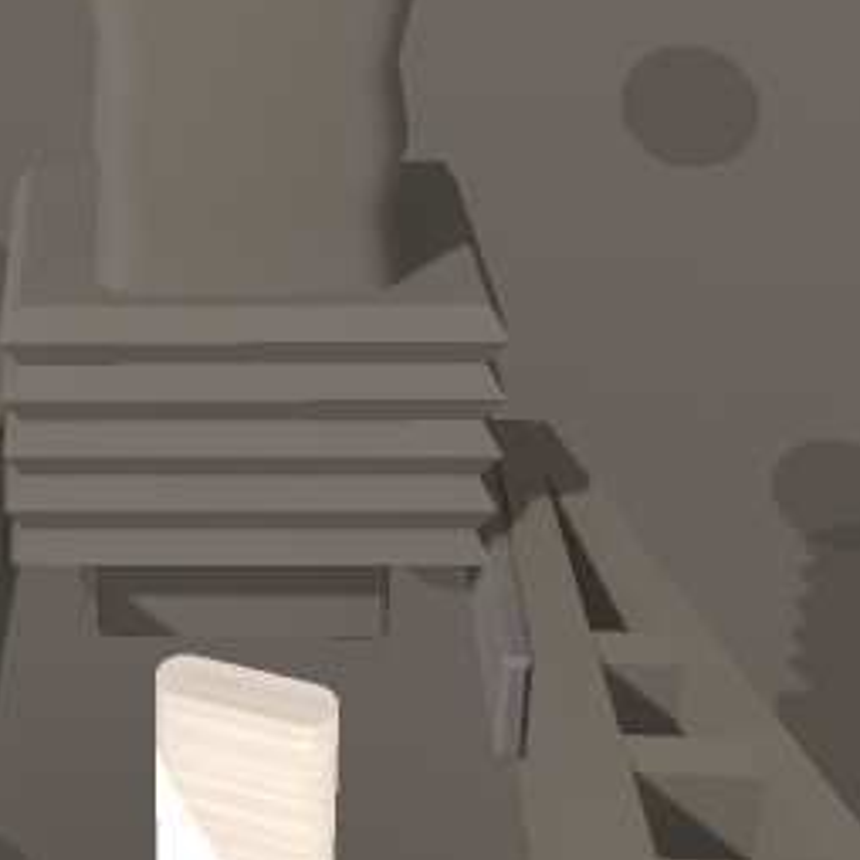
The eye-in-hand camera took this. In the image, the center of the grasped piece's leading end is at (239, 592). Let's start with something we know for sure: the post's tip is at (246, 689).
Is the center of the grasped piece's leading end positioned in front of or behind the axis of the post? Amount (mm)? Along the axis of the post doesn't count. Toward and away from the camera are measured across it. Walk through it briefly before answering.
Leading end at (239, 592), post at (246, 689)
Gap along the axis ≈ 9.8 mm
Pushed straight on, it lands at (237, 728)
Its miss has a component of 39.4 px toward the viewer
Scale that way ≈ 11.18 px/mm
Offset = 39.4 / 11.18 = 3.5 mm
Final answer: in front, 3.5 mm

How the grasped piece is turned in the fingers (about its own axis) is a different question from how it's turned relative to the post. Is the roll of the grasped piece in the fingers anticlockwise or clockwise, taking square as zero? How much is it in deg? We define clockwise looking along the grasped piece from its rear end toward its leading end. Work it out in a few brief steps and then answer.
Across its leading end, its midline runs from (99, 592) to (379, 593)
Square in the fingers, that would run from (100, 587) to (380, 598)
So it's rolled about 3° anticlockwise
Final answer: anticlockwise, 3°

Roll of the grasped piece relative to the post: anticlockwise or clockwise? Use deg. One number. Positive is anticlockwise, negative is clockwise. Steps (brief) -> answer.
Across its leading end, its midline runs from (99, 592) to (379, 593)
Matched to the post, that would run from (108, 564) to (376, 623)
So it's rolled about 20° anticlockwise
Final answer: 20

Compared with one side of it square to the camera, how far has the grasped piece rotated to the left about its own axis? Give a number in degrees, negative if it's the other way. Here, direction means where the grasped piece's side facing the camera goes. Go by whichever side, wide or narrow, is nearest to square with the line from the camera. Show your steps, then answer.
Across its leading end, its midline runs from (99, 592) to (379, 593)
Square to the camera, that would run from (100, 587) to (380, 598)
So it's rolled about 3° to the right
Final answer: -3
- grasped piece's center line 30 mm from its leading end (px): (244, 111)
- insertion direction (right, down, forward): [0.03, 0.91, 0.40]
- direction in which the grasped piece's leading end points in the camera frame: [0.03, 0.91, 0.40]
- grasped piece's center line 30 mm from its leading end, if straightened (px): (244, 111)
